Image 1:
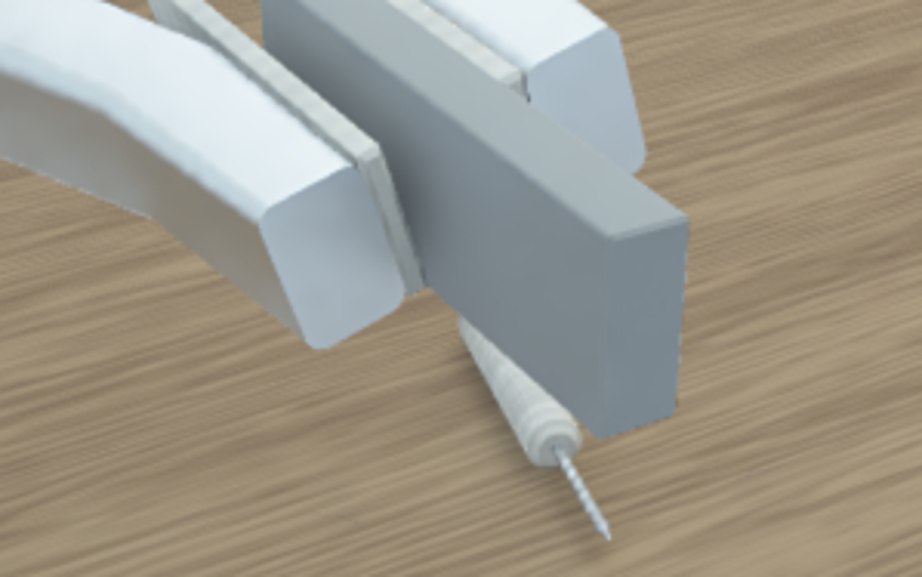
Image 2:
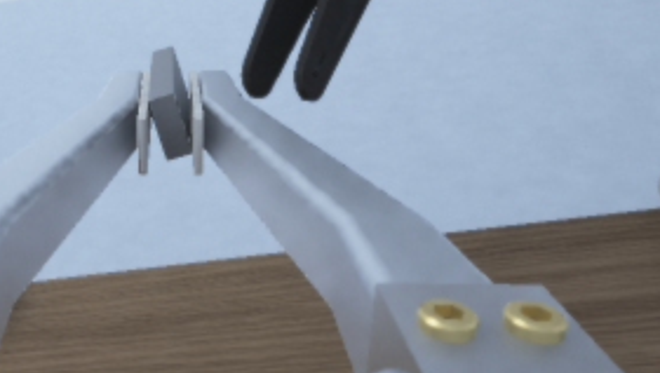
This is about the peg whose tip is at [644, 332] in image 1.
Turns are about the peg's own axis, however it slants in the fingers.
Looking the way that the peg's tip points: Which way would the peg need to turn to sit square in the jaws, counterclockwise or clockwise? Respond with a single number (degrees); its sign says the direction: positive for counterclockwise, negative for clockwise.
-17.2
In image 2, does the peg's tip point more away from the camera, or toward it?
Away
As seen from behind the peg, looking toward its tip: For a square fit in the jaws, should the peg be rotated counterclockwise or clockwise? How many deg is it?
Clockwise, 17.2°
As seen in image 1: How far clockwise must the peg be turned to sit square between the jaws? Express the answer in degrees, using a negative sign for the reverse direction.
-17.2
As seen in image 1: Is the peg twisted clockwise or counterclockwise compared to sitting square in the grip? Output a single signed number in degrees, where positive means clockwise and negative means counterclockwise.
17.2
